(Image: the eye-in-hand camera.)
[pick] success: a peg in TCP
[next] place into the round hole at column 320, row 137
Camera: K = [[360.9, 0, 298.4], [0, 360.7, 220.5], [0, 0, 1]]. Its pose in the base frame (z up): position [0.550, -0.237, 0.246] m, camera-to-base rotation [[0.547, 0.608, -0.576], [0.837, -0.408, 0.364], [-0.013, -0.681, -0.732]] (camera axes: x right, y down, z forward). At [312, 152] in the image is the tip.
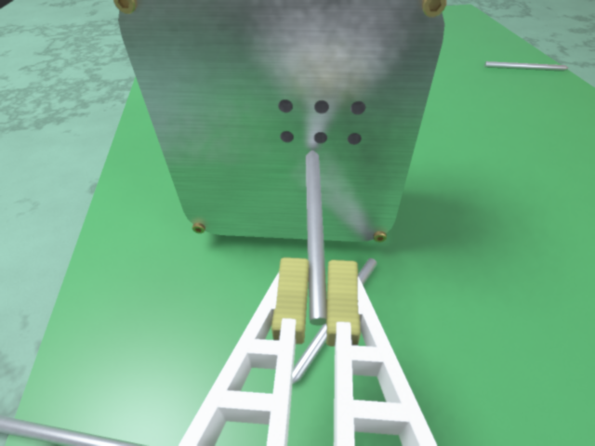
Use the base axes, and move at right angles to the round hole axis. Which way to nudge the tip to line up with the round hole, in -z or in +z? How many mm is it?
6 mm +z

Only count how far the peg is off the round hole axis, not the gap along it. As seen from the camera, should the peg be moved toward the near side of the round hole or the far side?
near

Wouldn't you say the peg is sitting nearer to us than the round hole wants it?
No

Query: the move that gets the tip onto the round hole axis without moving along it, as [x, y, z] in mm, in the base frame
[1.9, 2.4, 6.0]

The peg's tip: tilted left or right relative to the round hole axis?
Left

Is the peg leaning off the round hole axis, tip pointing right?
No

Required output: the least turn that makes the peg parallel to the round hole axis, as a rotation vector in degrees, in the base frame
[-2, -2, -4]

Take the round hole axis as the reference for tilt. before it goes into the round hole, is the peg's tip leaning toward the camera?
yes

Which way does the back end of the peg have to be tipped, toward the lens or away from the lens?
Toward the lens
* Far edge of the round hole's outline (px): [320, 143]
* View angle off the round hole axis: 34.1°
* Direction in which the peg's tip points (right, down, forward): [0.00, -0.76, 0.65]
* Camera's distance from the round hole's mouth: 14.4 cm
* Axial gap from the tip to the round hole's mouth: 1 mm
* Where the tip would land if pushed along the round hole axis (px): [312, 150]
